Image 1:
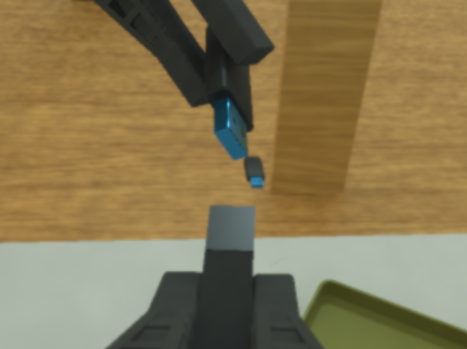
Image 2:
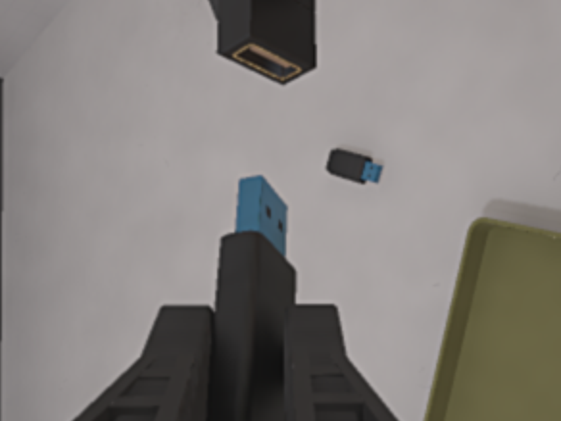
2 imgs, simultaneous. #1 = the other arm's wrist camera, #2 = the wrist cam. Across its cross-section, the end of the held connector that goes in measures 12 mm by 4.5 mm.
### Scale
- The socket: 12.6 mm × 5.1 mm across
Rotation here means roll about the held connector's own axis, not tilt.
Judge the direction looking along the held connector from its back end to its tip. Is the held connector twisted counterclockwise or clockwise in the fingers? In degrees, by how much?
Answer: counterclockwise, 22.2 deg

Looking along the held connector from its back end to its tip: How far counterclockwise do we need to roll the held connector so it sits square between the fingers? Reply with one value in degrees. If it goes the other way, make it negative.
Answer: -22.2

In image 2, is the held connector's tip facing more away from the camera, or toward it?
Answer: away
